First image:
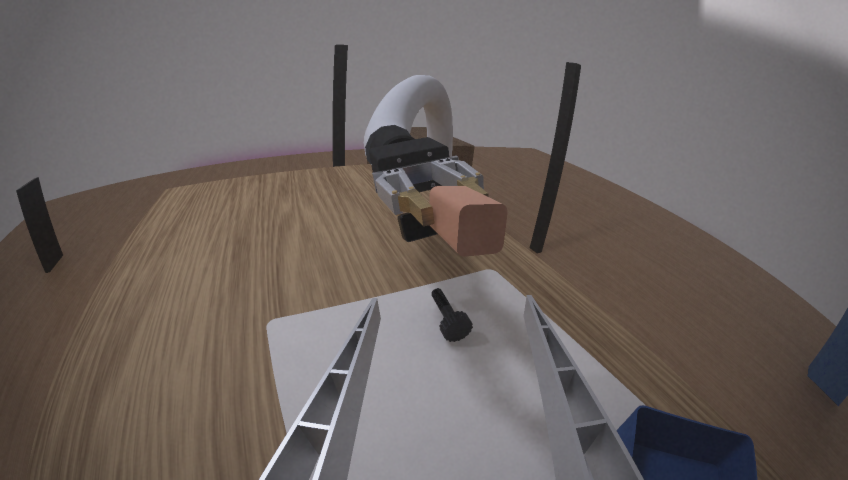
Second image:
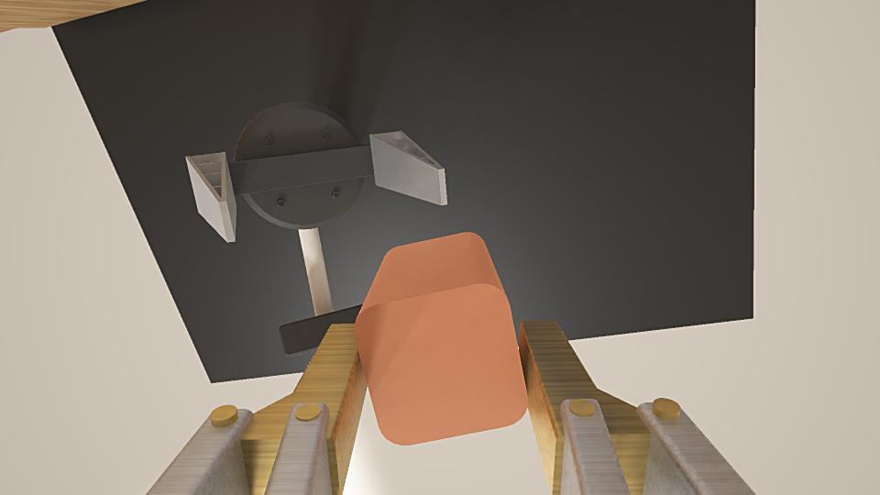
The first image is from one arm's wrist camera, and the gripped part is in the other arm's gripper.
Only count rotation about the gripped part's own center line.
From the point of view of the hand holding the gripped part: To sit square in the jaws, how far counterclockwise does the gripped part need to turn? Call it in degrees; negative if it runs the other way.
-11
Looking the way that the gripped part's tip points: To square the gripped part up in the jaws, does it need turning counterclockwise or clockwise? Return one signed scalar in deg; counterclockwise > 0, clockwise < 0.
-11
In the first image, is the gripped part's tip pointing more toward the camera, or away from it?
toward
